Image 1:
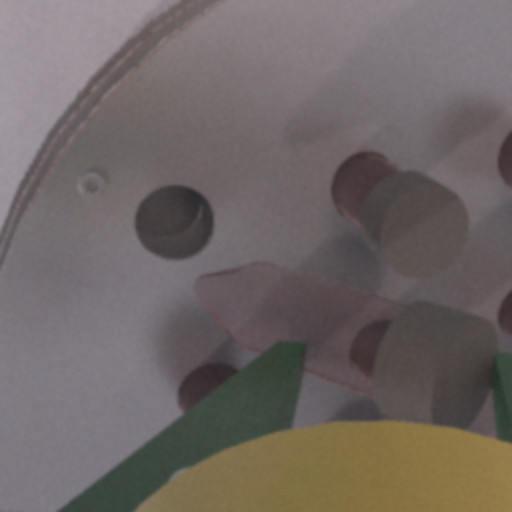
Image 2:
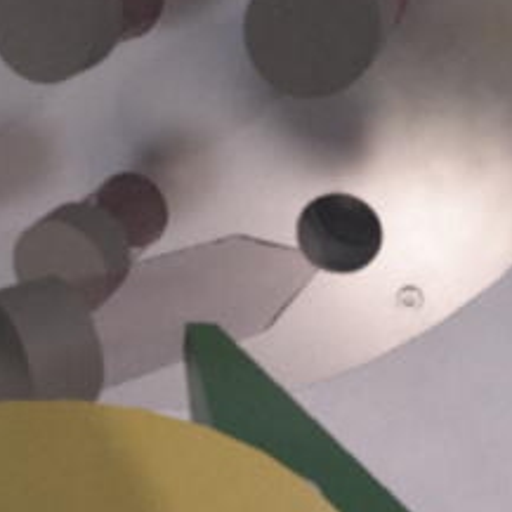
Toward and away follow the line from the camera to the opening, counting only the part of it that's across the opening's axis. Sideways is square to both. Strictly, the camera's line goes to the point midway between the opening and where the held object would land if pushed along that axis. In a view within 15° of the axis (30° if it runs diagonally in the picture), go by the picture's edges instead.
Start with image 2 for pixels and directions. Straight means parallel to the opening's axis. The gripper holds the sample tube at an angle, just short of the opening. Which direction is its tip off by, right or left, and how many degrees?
Right, 28 degrees
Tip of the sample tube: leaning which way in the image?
Right
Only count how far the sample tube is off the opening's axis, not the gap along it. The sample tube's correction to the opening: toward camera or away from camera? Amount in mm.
Away from camera, 4.0 mm.
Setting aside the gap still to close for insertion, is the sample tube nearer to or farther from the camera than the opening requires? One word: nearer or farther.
nearer
